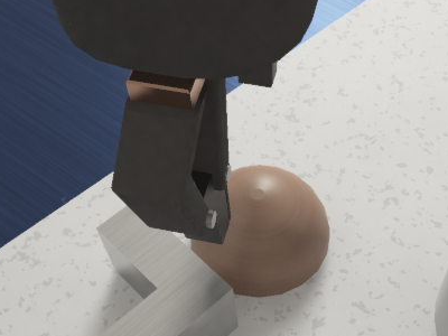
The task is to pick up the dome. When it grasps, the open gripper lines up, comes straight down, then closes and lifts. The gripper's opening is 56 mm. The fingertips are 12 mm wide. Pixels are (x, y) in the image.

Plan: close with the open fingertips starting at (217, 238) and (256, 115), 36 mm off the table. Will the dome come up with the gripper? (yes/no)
no
